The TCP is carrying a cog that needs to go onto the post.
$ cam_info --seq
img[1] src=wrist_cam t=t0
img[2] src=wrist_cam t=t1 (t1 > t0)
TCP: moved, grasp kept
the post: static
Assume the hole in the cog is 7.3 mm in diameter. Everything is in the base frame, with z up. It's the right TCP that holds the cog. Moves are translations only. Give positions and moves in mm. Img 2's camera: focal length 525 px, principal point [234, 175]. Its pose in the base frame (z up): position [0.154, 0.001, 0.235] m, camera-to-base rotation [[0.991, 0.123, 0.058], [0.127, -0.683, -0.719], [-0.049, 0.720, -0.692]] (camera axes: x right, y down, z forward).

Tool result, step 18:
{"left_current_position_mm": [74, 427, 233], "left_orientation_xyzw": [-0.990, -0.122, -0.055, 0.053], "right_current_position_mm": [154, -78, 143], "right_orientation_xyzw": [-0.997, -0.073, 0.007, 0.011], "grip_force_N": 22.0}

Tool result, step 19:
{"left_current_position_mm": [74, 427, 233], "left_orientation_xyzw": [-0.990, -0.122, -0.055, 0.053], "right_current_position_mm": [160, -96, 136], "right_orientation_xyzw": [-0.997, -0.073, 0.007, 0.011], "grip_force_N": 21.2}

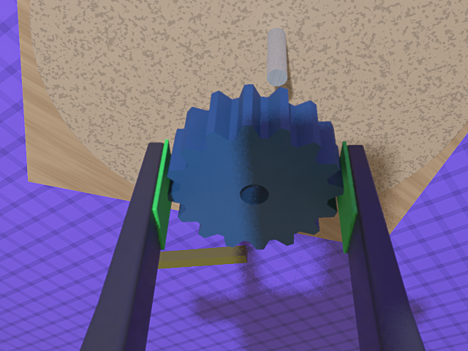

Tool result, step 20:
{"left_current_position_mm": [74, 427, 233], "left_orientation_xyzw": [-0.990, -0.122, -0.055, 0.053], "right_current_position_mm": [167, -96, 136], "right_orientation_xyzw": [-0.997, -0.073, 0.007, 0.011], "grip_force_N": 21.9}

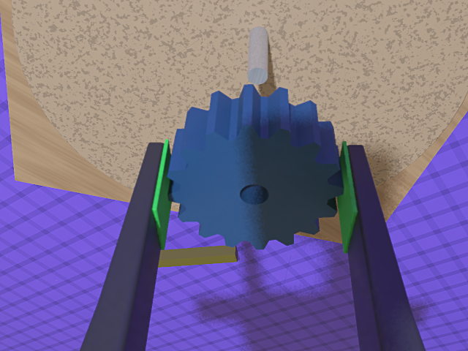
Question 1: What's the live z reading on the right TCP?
136
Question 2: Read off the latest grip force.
21.9 N
